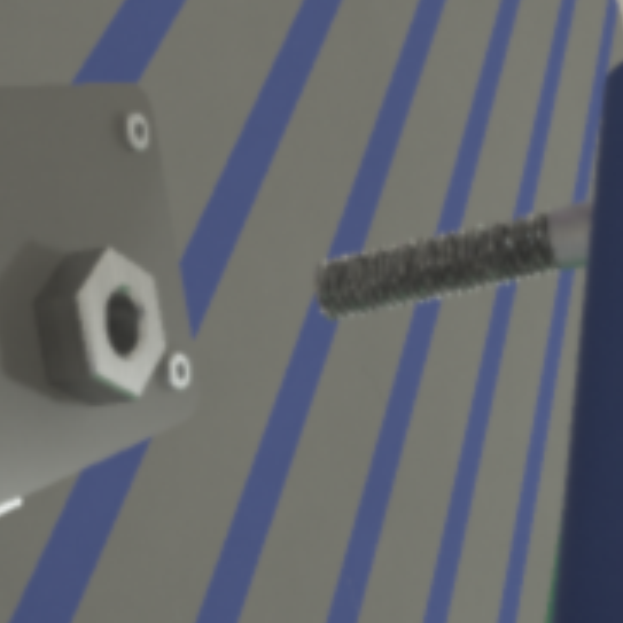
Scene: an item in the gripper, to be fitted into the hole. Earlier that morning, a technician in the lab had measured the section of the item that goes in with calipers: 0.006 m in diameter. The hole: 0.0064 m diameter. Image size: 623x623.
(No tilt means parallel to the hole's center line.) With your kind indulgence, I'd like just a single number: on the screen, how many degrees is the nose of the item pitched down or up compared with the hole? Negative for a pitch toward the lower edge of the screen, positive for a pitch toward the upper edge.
-4°
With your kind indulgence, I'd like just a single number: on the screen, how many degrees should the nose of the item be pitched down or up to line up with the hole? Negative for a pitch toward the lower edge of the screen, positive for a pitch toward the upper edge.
+4°
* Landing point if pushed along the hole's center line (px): [127, 321]
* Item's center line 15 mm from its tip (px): [477, 257]
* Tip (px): [325, 291]
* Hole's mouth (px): [126, 322]
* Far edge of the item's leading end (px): [337, 289]
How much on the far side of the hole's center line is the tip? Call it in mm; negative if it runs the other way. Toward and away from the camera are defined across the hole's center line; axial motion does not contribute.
0
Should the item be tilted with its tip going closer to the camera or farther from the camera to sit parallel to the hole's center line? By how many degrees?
3 deg farther
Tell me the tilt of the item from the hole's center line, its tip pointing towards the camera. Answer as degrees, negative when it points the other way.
+3
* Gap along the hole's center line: 21 mm
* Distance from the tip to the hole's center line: 0 mm
